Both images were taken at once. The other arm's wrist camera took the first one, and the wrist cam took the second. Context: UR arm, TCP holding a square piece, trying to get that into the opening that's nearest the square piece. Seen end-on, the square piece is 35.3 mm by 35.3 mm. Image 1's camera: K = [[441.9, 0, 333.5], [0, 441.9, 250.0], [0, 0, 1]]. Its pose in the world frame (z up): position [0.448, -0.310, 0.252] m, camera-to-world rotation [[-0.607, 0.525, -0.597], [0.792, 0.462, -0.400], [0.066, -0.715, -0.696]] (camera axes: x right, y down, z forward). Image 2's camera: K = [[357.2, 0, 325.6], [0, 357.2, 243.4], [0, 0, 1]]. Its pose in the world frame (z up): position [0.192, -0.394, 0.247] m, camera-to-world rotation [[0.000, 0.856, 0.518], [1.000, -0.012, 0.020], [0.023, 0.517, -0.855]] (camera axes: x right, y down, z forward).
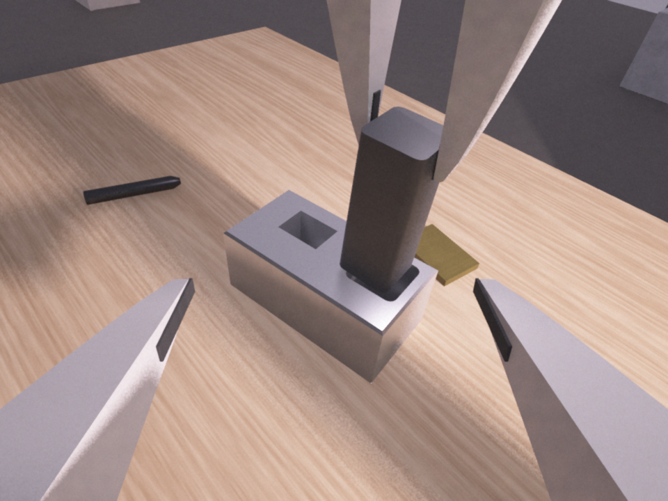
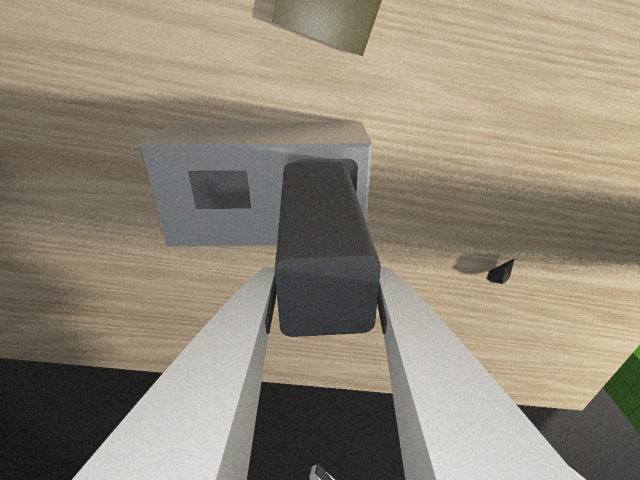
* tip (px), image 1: (376, 263)
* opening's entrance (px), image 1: (383, 272)
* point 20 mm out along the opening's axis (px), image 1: (387, 249)
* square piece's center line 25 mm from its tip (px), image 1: (383, 234)
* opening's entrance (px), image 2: (325, 189)
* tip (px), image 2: (315, 192)
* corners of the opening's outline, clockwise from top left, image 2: (293, 159), (358, 158), (355, 216), (295, 217)
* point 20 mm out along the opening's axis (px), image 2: (326, 203)
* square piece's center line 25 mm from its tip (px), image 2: (318, 211)
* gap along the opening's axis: 3.9 mm
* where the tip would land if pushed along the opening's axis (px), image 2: (315, 189)
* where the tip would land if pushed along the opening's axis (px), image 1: (375, 267)

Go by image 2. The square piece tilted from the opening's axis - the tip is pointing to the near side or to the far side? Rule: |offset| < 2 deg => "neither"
neither

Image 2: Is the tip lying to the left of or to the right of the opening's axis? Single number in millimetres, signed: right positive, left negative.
-5.8

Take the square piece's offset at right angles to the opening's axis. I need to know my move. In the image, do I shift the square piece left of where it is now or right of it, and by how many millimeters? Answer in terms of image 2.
Right of it, 5.8 mm
